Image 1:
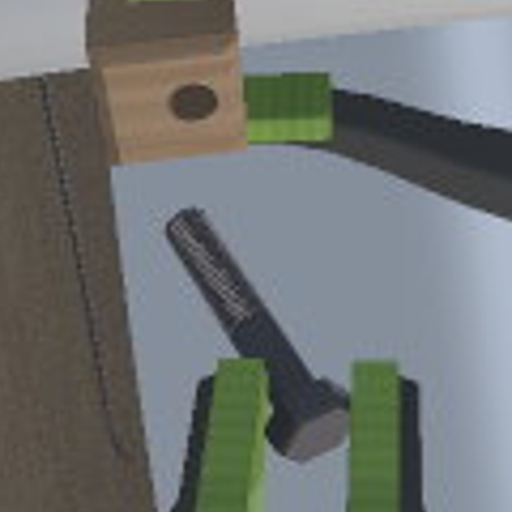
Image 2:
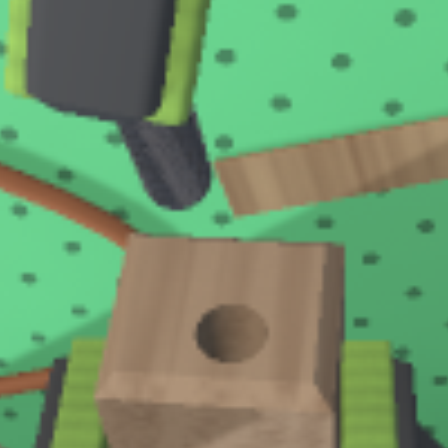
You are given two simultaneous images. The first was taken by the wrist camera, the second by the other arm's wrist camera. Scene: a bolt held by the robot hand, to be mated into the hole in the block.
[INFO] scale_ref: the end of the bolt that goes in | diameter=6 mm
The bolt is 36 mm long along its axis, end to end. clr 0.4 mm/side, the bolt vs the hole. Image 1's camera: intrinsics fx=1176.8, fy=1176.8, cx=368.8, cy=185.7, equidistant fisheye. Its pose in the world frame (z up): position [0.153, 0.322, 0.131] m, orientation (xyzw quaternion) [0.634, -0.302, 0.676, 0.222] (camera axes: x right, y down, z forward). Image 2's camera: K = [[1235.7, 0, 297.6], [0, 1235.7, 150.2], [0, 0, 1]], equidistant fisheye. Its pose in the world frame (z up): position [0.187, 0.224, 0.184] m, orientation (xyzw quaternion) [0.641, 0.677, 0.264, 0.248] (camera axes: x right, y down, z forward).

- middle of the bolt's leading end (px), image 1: [184, 224]
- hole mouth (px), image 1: [192, 102]
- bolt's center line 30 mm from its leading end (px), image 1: [297, 398]
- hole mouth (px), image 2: [231, 333]
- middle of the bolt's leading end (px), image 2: [178, 179]
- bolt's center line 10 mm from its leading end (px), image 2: [161, 131]
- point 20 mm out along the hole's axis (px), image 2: [216, 190]
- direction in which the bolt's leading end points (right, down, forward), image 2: [0.04, 0.39, 0.92]
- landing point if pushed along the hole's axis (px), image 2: [196, 309]
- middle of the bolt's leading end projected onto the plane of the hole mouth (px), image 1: [176, 124]
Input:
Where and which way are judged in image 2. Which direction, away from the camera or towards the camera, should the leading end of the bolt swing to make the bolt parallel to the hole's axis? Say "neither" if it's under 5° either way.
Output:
towards
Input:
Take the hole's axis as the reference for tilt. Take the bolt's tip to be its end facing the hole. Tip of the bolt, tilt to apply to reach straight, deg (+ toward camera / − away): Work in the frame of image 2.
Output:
21°
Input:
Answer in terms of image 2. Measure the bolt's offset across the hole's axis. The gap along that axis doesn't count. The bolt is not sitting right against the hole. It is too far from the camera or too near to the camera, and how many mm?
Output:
Too far from the camera, by 3 mm.
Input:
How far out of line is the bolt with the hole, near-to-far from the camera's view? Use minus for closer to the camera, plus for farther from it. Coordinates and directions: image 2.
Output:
+3 mm
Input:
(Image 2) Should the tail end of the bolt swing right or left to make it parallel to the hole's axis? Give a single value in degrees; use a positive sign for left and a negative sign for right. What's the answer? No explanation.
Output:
-4
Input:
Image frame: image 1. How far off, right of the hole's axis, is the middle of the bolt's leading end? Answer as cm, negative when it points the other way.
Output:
-0.2
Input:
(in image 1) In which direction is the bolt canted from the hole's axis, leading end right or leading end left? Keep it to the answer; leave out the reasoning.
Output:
left
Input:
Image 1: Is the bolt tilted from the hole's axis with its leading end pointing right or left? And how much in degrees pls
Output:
left, 21°
